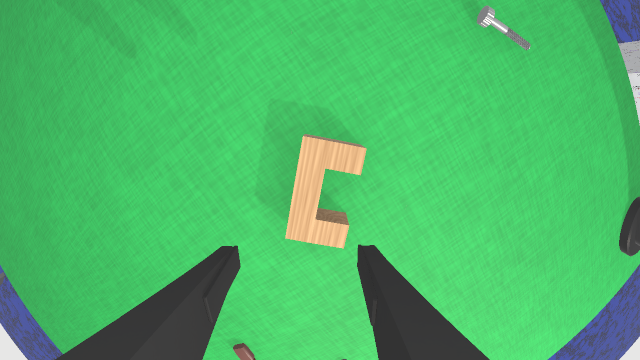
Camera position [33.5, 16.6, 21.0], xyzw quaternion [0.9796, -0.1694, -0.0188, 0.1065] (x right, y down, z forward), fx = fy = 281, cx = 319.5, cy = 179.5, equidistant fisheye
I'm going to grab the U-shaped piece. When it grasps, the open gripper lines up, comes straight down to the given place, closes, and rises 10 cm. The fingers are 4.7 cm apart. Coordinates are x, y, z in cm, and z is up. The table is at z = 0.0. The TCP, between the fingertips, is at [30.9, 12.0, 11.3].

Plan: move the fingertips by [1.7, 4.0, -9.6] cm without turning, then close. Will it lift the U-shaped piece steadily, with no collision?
No
